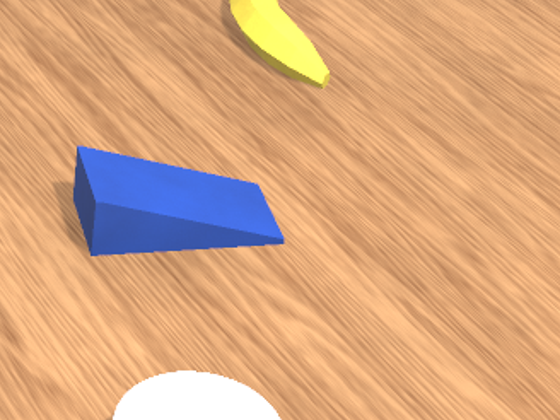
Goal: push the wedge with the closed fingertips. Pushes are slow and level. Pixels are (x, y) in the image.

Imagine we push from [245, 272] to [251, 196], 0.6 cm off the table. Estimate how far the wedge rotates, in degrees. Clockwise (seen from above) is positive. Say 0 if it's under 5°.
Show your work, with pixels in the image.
In the image, it goes mostly up.
The center of mass is at [152, 204]. Projected to the push's height, it's at [151, 213].
The push's line passes right of the center of mass.
Pushing up, right of the center of mass, turns it counterclockwise.
Answer: -34
